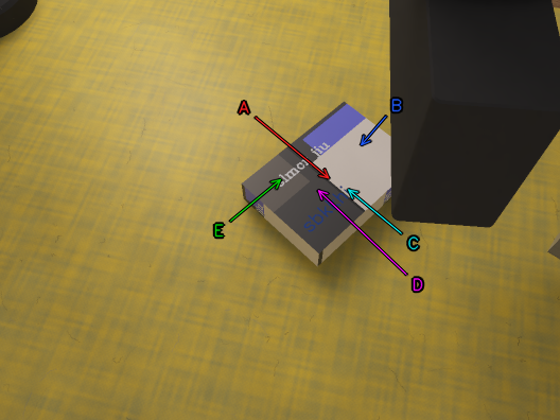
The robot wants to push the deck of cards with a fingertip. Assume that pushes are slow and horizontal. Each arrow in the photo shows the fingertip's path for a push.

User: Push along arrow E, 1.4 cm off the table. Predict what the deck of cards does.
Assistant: It slides, and turns clockwise by about 20° (seen from above).
